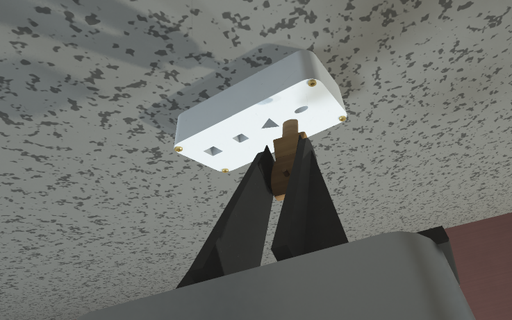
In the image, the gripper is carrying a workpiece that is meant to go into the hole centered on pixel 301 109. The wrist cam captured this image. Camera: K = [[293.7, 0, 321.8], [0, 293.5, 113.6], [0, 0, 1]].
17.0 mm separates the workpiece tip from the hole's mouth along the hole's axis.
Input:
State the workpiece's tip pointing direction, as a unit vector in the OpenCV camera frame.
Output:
[-0.07, -0.65, 0.76]

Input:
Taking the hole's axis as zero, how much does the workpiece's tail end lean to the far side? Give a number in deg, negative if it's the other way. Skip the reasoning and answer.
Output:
-13

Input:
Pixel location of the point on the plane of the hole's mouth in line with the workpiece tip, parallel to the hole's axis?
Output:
(287, 103)

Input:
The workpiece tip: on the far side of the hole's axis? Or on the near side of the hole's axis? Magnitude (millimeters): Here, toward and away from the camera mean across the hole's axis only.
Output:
near side, 9.9 mm

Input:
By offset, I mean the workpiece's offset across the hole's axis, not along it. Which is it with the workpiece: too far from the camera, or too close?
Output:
Too close to the camera, 9.9 mm.

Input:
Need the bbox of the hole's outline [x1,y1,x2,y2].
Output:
[294, 106, 308, 113]

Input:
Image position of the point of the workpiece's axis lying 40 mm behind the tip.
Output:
(289, 167)

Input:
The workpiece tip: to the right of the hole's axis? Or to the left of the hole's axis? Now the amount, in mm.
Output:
left, 9.3 mm

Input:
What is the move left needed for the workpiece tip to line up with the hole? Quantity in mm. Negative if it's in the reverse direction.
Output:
-9.3

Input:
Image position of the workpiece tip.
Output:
(290, 122)

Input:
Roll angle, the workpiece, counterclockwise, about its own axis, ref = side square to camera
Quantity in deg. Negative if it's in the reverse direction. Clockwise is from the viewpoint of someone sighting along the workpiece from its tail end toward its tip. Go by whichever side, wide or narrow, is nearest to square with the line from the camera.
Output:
22

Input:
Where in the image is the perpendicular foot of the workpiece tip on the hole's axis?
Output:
(304, 127)

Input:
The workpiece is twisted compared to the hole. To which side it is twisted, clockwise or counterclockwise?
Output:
Clockwise
